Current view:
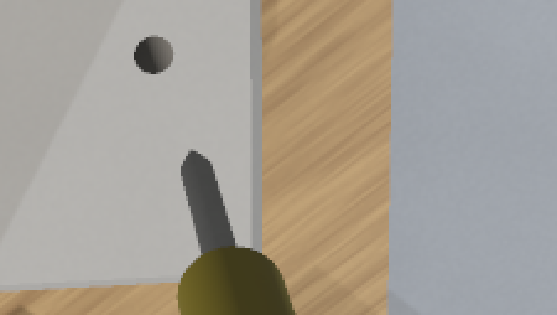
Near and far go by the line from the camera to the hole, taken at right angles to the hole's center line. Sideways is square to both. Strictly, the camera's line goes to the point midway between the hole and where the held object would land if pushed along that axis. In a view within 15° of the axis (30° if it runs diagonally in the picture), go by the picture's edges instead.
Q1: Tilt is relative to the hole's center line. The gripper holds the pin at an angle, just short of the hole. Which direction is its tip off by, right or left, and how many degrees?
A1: Right, 2 degrees
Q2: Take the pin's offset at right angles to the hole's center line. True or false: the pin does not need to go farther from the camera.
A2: True
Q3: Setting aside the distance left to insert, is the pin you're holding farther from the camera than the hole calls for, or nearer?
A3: Farther
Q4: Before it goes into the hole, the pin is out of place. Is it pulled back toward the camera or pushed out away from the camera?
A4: Pushed out
